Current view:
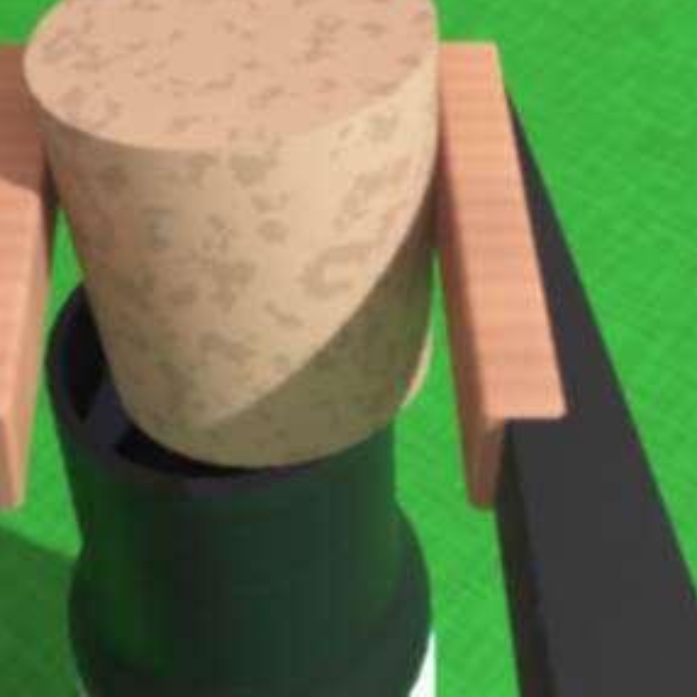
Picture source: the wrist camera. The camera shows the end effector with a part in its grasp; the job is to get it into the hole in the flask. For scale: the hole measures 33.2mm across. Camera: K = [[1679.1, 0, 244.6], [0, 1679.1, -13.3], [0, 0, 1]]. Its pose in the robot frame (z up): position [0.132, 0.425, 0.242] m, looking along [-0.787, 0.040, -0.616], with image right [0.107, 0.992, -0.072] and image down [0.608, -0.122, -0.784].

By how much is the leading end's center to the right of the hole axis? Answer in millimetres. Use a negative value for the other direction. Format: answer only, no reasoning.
5.2
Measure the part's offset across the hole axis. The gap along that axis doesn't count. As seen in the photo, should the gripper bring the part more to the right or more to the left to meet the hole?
It should bring it more to the left.
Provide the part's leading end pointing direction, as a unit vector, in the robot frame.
[0.17, 0.02, -0.99]
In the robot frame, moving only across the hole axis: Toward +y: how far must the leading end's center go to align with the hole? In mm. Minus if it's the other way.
-4.9
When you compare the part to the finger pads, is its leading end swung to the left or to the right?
right
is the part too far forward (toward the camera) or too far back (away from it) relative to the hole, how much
too far forward, 15.3 mm
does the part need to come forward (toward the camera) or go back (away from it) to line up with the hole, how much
back, 15.3 mm
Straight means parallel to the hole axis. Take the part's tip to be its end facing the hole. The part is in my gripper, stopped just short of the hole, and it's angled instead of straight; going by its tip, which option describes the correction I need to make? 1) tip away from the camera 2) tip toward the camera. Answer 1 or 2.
1
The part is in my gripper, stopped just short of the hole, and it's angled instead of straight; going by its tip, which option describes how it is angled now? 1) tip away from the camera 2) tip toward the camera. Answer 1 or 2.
2
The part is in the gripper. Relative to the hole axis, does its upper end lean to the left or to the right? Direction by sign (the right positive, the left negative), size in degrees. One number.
-1
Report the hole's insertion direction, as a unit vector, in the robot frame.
[0.00, 0.00, -1.00]
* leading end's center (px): [271, 350]
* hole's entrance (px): [217, 345]
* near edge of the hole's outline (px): [230, 476]
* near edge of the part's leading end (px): [286, 464]
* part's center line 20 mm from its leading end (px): [248, 173]
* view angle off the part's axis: 49 deg
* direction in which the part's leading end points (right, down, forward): [0.11, 0.87, 0.48]
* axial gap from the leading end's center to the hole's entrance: 16.6 mm
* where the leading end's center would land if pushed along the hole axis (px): [282, 459]
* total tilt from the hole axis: 10 deg
